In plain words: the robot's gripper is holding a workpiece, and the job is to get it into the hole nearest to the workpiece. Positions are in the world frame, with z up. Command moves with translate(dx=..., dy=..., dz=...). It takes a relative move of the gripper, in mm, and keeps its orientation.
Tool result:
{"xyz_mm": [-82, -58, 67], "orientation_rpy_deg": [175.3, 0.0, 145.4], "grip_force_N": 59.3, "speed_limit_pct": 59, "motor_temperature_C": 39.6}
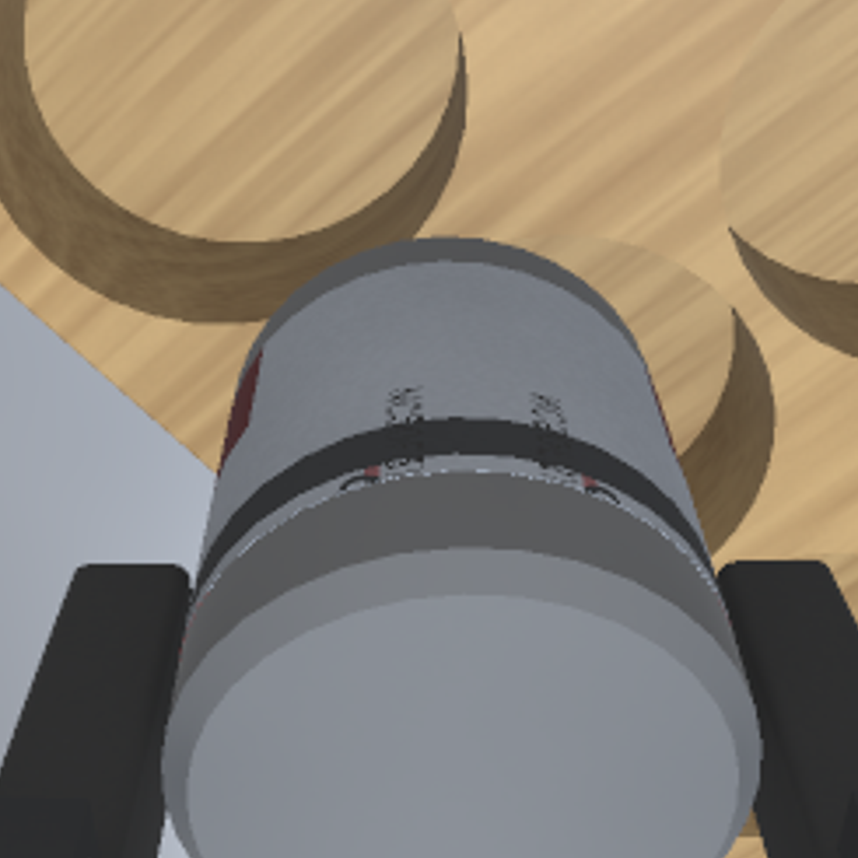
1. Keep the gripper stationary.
translate(dx=0, dy=0, dz=0)

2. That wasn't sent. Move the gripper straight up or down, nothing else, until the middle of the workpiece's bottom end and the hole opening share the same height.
translate(dx=0, dy=0, dz=-8)
